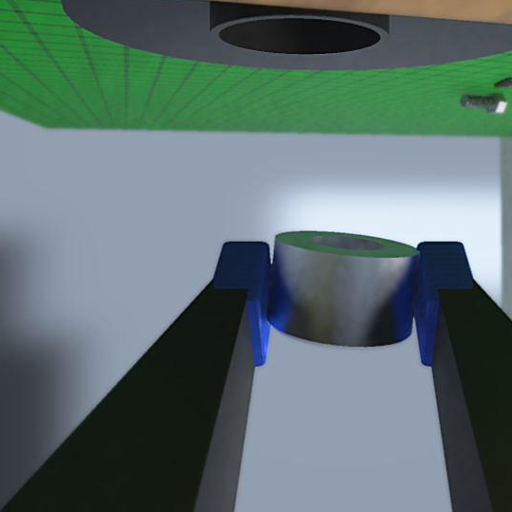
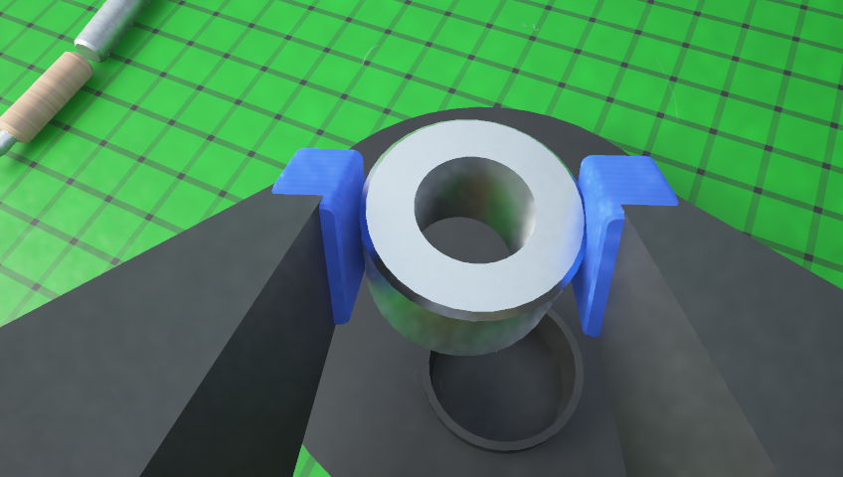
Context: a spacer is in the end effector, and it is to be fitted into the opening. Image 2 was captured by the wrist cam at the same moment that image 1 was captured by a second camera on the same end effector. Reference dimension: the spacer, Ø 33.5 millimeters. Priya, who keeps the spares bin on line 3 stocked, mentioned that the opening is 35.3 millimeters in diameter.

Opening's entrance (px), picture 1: (300, 38)
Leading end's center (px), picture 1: (347, 242)
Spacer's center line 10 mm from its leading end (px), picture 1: (342, 286)
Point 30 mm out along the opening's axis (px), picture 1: (300, 175)
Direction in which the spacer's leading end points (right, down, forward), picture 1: [0.10, -0.99, 0.02]
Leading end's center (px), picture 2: (461, 261)
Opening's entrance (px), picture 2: (501, 364)
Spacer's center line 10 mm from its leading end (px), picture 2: (467, 235)
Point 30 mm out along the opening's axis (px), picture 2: (512, 327)
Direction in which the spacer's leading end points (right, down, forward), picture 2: [-0.04, 0.45, 0.89]
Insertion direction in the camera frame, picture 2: [0.06, 0.45, 0.89]
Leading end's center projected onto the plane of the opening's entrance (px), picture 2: (460, 336)
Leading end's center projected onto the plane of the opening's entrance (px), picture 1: (347, 45)
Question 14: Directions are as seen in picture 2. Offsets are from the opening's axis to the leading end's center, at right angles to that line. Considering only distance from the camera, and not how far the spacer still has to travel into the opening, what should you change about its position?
Move it closer to the camera
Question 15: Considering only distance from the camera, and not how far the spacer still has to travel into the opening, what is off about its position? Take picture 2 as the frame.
It is too far from the camera
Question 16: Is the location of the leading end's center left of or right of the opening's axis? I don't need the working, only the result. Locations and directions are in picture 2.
Left
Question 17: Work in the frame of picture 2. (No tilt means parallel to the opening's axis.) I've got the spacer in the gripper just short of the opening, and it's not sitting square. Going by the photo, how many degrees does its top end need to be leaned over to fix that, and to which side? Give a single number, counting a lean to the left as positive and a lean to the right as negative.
6°
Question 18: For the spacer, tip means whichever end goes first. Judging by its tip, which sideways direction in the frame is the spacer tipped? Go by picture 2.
Left
